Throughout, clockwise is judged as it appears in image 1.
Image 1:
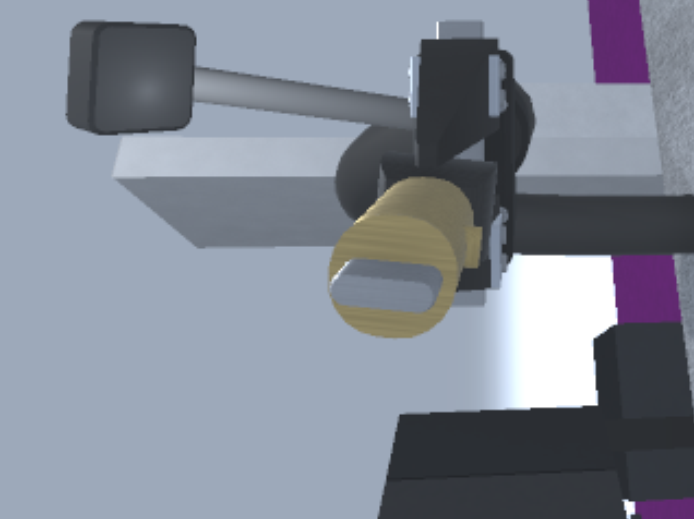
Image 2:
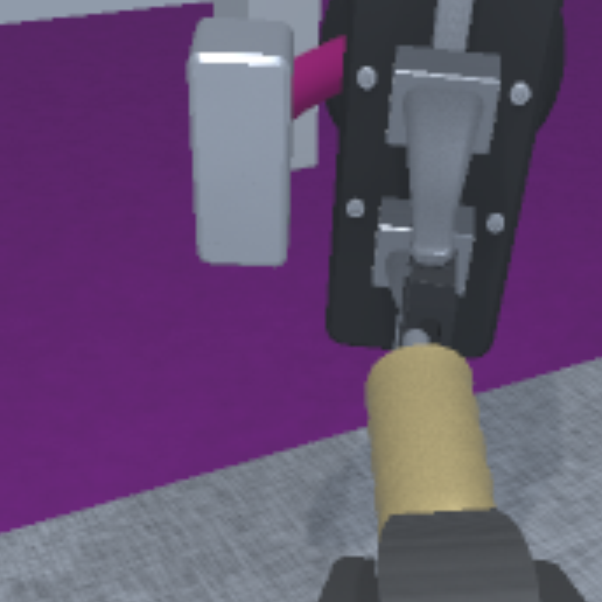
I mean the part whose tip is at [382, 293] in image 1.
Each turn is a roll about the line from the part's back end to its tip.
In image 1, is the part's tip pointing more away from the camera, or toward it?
Toward

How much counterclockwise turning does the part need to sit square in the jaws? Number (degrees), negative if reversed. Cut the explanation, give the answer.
7

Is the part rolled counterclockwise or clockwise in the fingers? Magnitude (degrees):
Clockwise, 7 degrees
